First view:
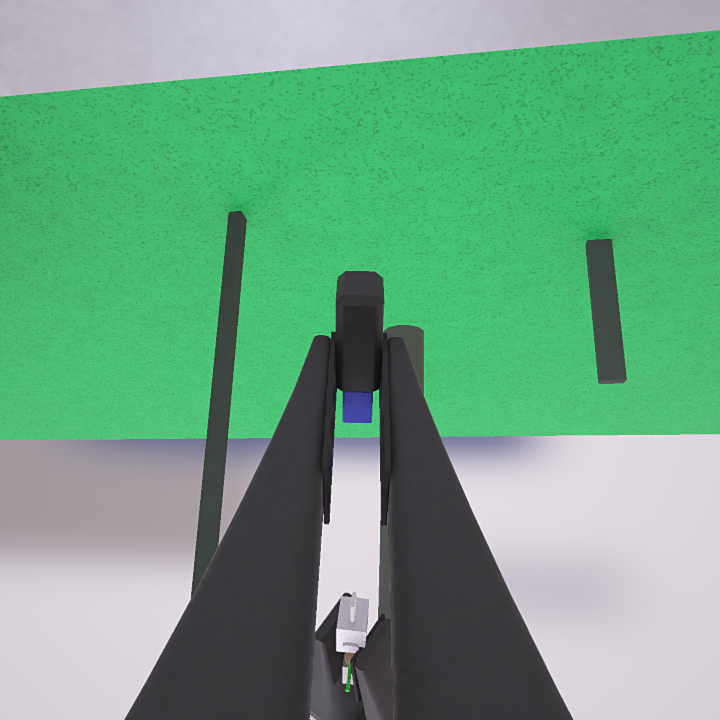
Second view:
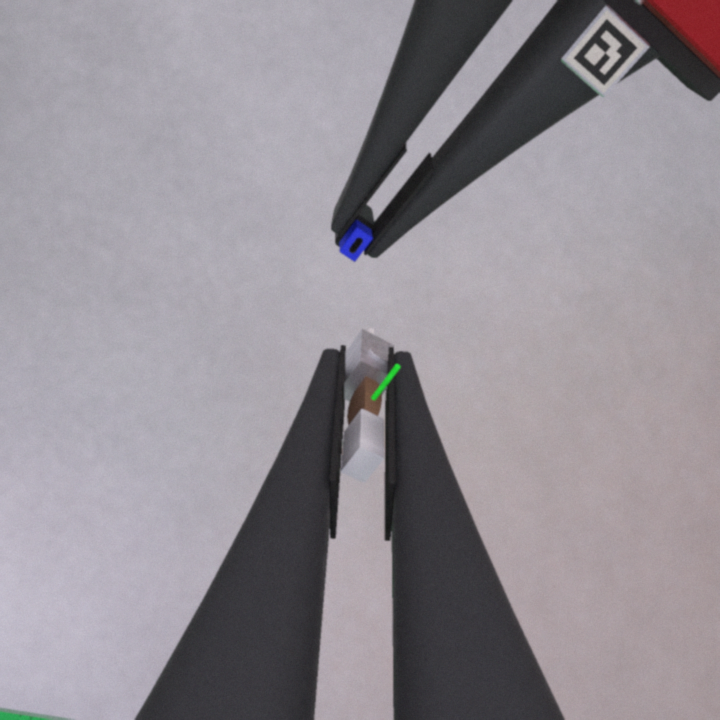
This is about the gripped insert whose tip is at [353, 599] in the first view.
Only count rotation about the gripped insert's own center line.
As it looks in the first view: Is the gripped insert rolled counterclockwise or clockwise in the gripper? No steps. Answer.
counterclockwise

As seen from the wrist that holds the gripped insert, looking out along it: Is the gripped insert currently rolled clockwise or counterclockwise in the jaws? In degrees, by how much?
clockwise, 29°

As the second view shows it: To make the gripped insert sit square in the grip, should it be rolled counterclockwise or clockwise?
counterclockwise

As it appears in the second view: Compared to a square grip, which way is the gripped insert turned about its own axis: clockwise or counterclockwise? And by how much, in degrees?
clockwise, 29°
